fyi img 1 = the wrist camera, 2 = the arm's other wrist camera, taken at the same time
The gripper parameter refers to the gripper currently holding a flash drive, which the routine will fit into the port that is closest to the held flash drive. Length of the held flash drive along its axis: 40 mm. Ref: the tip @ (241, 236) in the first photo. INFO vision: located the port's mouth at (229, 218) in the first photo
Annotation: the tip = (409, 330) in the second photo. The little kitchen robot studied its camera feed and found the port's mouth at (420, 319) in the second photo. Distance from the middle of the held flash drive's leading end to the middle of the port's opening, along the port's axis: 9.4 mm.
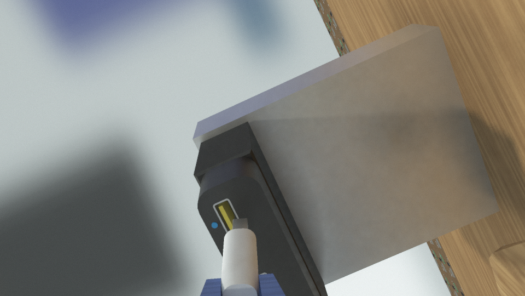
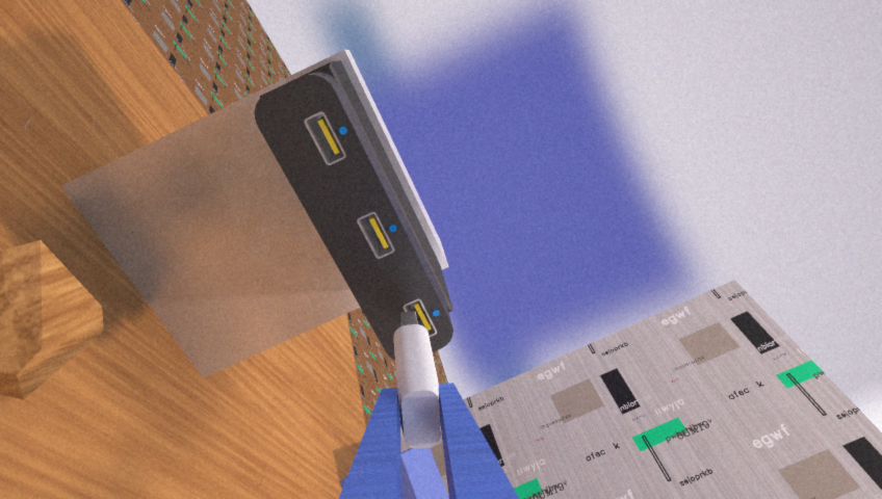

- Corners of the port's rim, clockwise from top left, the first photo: (214, 205), (227, 199), (243, 231), (230, 236)
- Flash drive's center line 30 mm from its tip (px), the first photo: (241, 289)
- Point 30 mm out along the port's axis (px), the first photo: (228, 264)
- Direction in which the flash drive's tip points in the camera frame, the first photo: [-0.04, -0.28, 0.96]
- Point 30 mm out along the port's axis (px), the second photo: (428, 375)
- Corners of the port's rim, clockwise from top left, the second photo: (404, 306), (418, 300), (435, 332), (421, 339)
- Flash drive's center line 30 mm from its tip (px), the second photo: (417, 392)
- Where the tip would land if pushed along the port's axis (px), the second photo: (407, 315)
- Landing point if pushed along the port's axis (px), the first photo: (240, 223)

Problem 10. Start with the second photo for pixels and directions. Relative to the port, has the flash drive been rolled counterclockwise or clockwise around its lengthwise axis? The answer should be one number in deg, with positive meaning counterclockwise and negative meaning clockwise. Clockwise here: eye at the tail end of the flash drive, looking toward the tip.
-21

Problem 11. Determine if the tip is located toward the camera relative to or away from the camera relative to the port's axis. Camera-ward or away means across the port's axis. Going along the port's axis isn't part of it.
Toward

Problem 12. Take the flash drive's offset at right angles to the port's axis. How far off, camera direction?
2 mm too close to the camera.

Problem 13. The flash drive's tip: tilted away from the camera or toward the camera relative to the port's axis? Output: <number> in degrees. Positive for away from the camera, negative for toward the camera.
0
